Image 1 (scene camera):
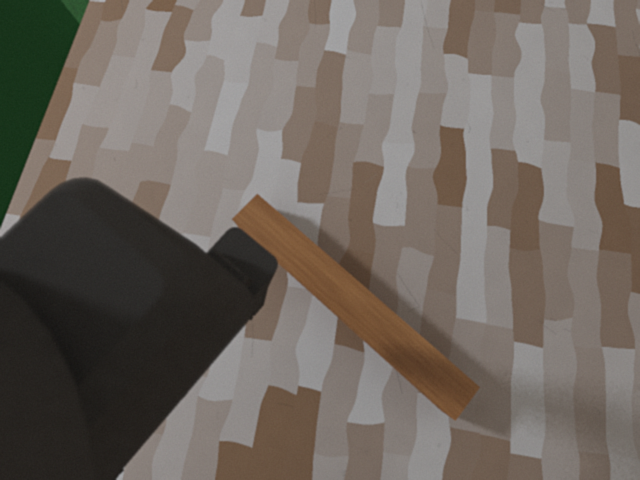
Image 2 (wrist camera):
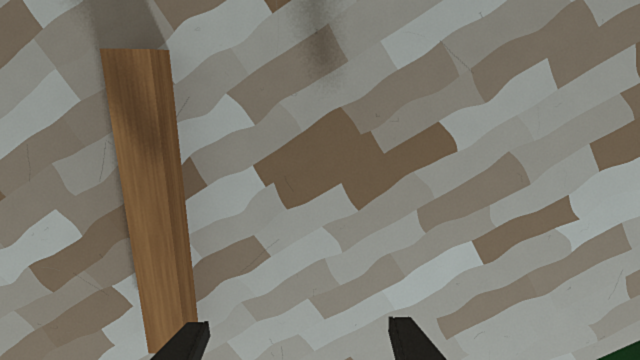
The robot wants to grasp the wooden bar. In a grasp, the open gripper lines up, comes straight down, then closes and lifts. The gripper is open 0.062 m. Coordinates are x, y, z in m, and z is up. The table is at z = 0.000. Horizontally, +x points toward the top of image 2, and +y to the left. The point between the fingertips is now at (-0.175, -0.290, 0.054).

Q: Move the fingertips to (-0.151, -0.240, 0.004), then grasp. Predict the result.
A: It's held firmly, and lifts cleanly.
